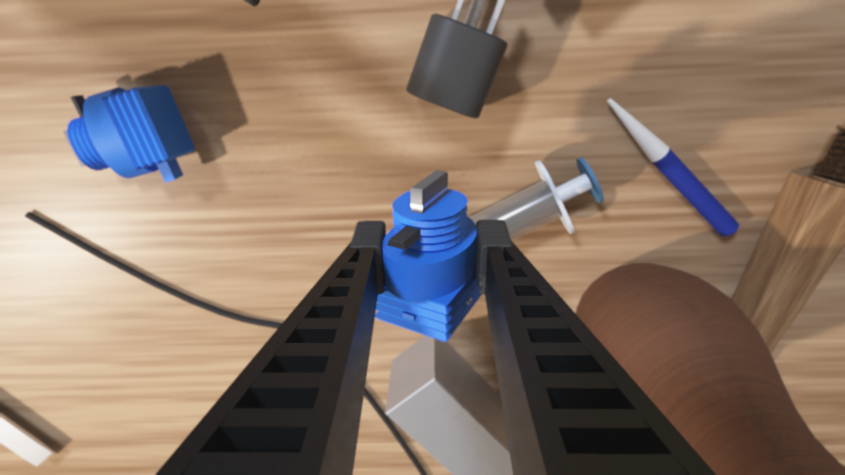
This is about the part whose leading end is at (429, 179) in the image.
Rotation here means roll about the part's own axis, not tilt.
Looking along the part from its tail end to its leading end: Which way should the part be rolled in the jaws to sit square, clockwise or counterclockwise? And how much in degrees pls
28° clockwise

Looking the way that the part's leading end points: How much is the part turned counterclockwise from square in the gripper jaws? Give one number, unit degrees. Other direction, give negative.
+28

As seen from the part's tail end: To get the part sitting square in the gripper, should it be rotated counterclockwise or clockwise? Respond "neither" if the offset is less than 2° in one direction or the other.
clockwise

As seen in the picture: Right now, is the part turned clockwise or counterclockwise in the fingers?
clockwise
